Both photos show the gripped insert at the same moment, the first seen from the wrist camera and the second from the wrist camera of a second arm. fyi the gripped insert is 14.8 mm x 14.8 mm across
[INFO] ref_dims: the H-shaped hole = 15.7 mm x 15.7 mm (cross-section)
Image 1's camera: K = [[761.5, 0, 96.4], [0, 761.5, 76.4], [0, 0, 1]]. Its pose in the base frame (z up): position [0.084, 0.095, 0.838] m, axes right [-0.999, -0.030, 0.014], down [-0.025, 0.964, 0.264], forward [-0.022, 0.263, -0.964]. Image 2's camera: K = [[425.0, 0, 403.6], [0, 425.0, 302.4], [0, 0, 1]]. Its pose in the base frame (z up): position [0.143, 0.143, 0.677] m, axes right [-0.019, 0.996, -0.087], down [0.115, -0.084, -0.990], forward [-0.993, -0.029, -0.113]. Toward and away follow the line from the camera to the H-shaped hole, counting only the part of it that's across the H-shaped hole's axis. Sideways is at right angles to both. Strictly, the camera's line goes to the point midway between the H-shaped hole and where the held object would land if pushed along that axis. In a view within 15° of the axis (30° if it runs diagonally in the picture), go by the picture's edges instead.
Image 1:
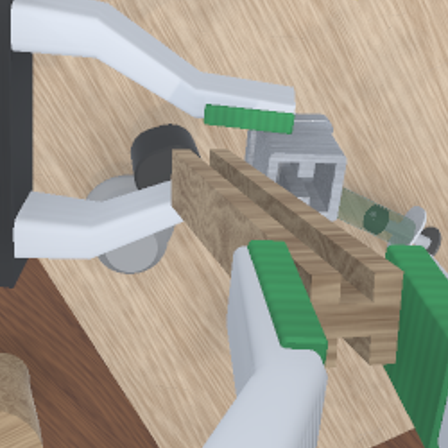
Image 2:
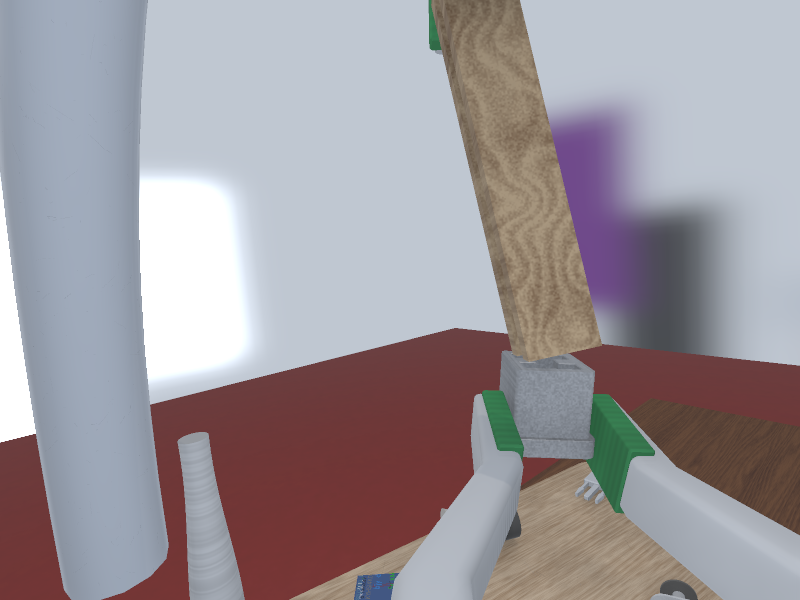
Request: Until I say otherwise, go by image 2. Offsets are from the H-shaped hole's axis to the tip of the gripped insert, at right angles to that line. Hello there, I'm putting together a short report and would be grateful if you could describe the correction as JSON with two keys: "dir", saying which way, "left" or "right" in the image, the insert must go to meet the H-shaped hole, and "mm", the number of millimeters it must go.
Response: {"dir": "left", "mm": 2}

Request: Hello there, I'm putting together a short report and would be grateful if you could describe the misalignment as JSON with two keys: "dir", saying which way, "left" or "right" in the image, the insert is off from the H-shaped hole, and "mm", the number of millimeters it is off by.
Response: {"dir": "right", "mm": 2}

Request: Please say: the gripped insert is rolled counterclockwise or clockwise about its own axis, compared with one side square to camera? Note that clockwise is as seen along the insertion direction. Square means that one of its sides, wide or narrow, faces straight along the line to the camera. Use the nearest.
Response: counterclockwise

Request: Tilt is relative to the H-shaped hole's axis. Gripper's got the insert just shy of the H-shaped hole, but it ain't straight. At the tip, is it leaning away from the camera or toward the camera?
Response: Toward

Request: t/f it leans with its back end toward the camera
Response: false

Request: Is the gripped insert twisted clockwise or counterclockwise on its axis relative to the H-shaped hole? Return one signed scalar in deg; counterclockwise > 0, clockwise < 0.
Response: 0

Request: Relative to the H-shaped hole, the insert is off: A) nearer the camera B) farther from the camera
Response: A
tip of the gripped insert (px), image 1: x=199, y=177
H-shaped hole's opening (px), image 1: x=303, y=188
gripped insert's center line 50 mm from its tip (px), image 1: x=269, y=241
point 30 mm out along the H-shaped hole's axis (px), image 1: x=333, y=251
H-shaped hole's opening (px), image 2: x=544, y=360
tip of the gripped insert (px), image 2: x=553, y=350
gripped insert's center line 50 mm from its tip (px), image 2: x=501, y=127
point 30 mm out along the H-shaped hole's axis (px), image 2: x=552, y=257
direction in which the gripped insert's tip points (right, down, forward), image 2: [0.22, 0.97, -0.02]
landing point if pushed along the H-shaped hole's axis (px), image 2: x=550, y=397
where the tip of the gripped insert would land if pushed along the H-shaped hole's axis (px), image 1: x=194, y=157

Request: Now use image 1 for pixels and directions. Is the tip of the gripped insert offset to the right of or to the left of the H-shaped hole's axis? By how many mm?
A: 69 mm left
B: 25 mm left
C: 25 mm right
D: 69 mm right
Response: B

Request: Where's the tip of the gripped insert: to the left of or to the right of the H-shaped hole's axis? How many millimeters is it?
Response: left, 25 mm
